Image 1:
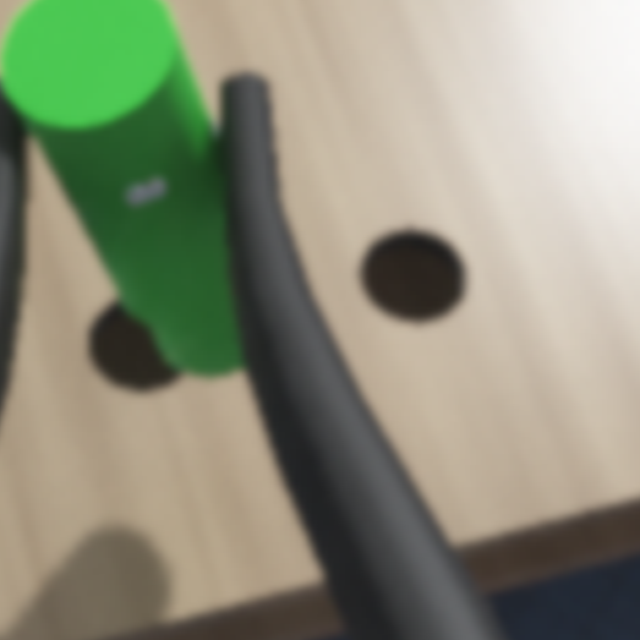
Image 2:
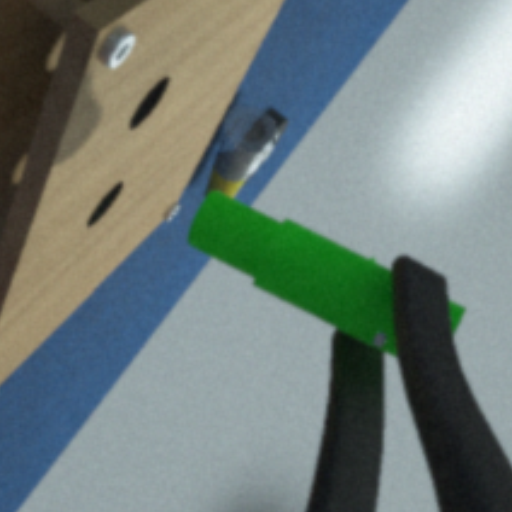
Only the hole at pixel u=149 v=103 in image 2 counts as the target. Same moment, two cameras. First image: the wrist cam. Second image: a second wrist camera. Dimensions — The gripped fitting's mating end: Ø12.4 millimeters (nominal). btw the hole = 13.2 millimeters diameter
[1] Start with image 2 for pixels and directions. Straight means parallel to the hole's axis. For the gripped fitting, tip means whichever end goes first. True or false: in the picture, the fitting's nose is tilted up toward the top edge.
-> False

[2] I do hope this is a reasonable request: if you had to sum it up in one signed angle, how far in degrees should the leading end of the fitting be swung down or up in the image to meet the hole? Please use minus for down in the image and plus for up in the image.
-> +10°

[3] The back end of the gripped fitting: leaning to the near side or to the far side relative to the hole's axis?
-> near side

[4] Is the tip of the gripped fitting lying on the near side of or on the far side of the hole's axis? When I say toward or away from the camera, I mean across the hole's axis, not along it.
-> near side
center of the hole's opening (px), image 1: (142, 342)
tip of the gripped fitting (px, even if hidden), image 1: (216, 327)
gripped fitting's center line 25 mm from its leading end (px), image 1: (164, 215)
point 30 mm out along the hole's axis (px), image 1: (139, 211)
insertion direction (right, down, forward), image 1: [0.01, 0.54, 0.84]
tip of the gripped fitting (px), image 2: (202, 217)
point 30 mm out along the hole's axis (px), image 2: (271, 195)
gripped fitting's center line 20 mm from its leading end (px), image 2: (292, 263)
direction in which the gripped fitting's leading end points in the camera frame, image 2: [-0.89, -0.45, 0.02]
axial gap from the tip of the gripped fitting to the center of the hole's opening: 22 mm
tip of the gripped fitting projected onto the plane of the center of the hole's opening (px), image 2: (109, 148)
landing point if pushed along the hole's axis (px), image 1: (212, 417)

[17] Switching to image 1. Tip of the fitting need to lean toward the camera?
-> Yes
